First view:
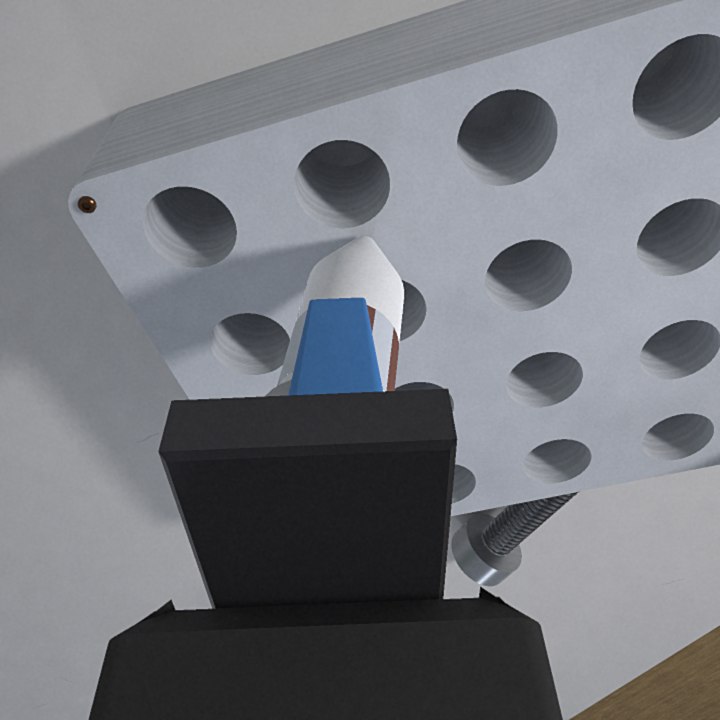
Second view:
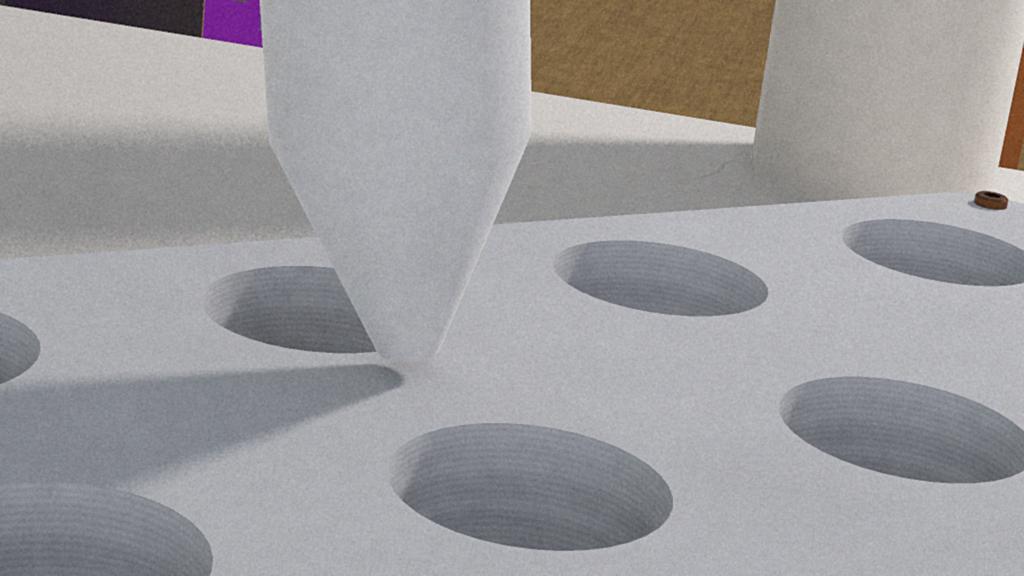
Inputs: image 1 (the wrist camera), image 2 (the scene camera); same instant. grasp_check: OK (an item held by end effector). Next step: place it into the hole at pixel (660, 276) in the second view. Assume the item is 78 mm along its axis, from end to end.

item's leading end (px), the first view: (364, 245)
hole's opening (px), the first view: (507, 139)
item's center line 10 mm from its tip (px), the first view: (360, 267)
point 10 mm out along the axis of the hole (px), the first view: (515, 158)
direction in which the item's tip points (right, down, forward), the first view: [0.11, -0.66, 0.75]
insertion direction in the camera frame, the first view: [-0.03, -0.66, 0.75]
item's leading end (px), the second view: (408, 349)
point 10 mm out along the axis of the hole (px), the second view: (673, 187)
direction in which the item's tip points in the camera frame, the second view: [0.01, 0.93, 0.37]
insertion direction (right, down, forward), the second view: [-0.11, 0.93, 0.34]
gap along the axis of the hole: 2.0 mm
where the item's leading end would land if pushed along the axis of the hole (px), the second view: (406, 370)
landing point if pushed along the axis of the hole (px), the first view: (364, 241)

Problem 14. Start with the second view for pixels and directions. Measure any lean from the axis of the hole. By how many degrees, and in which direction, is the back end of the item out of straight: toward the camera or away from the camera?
2°, toward the camera

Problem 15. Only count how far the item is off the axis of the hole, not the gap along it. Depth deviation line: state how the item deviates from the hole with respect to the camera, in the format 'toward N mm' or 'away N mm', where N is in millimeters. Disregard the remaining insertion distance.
toward 35.0 mm

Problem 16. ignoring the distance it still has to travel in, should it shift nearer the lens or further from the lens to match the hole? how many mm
further from the lens, 35.0 mm

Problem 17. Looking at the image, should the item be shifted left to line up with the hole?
No

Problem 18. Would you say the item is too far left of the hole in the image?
Yes

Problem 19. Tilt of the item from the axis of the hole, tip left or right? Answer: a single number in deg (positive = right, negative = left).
7

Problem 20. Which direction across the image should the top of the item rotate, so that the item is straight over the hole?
Right
